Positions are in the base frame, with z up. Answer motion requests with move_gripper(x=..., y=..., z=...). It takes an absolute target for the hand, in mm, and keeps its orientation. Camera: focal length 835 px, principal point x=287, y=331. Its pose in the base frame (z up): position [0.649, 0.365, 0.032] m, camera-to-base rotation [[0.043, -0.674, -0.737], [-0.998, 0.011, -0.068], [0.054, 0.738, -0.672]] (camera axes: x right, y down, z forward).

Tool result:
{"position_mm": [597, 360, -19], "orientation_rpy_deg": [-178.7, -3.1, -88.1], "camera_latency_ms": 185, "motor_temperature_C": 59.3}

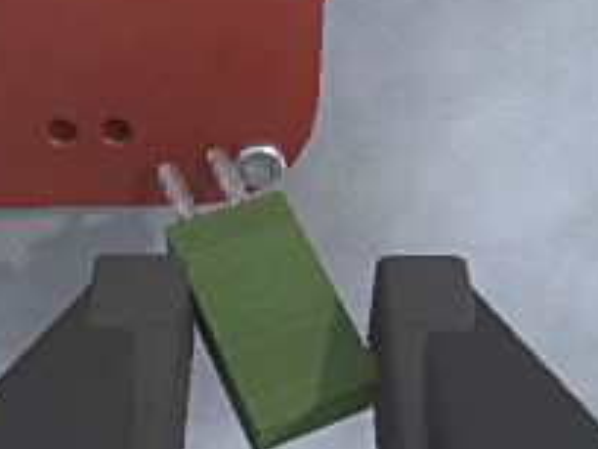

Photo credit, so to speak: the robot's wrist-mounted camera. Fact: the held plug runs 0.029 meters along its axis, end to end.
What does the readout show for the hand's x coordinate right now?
597
